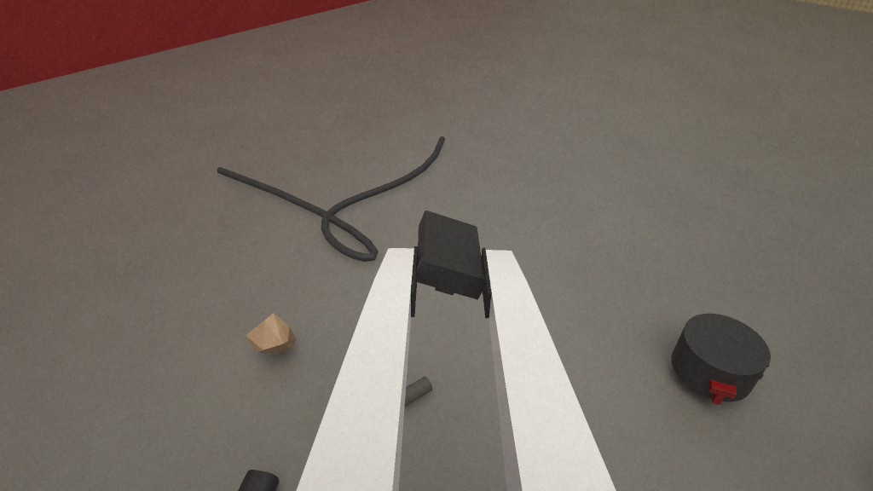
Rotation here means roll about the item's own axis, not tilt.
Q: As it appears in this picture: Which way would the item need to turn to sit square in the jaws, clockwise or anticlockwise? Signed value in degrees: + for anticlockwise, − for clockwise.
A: +20

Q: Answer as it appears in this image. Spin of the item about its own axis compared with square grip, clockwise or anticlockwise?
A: clockwise

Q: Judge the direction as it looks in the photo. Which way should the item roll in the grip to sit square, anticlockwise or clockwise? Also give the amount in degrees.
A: anticlockwise, 20°
